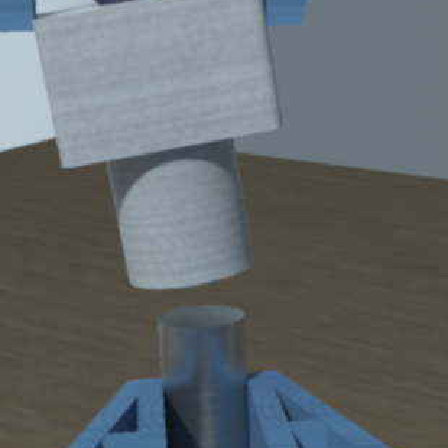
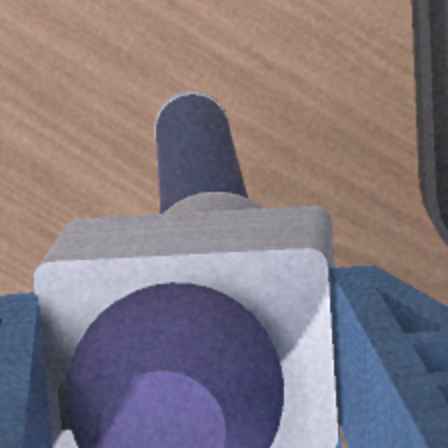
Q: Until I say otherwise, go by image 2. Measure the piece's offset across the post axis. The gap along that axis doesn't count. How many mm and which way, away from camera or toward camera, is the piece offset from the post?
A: 7.4 mm toward the camera.
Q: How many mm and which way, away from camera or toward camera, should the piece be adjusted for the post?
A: 7.4 mm away from the camera.
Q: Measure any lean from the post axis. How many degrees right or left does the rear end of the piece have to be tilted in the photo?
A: 7° right.
